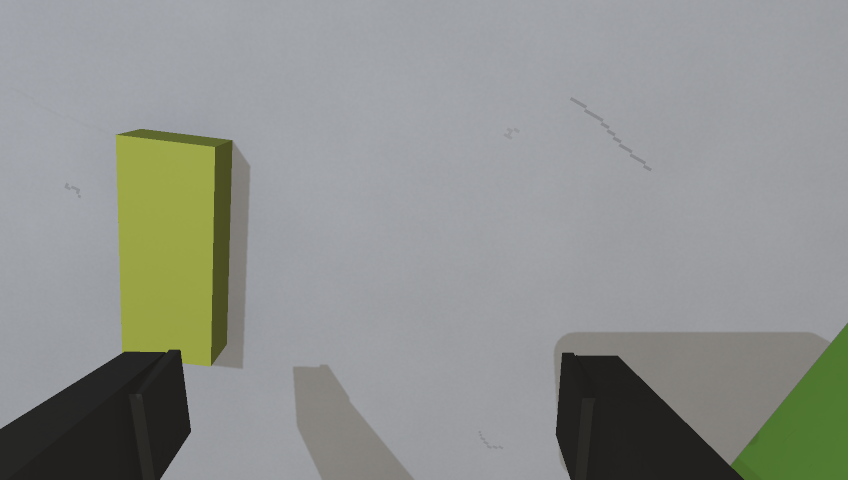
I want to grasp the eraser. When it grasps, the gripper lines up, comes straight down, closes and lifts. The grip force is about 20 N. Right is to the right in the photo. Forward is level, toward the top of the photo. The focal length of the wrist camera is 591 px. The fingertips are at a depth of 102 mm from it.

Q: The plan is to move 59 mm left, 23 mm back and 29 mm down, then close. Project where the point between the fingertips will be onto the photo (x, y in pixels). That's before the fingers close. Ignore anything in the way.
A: (132, 408)

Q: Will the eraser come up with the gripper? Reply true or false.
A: false

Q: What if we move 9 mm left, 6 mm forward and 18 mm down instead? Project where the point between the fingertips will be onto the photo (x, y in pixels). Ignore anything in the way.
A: (333, 319)

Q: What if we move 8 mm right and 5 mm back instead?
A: (419, 418)

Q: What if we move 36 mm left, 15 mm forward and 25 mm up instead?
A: (61, 396)

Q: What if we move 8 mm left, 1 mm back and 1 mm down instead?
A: (327, 393)

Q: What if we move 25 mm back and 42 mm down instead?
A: (390, 391)

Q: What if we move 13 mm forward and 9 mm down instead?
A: (375, 302)
